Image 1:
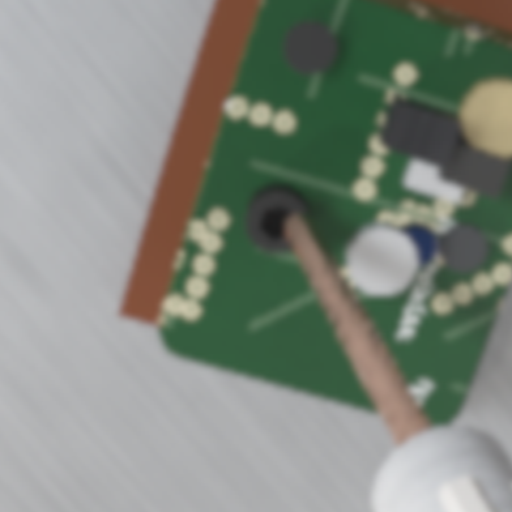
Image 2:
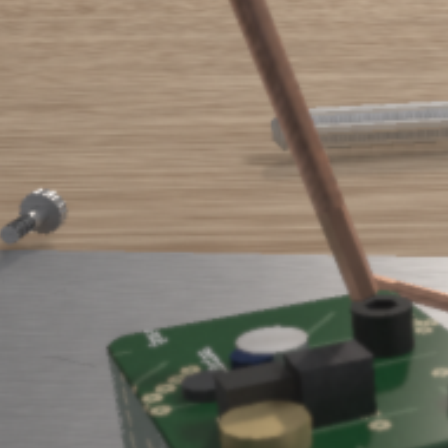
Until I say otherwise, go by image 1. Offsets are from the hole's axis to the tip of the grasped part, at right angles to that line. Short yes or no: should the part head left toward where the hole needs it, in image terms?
Yes
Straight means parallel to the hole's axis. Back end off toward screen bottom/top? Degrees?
Toward screen bottom, 12°
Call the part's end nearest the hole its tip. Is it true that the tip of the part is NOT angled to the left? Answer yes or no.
no
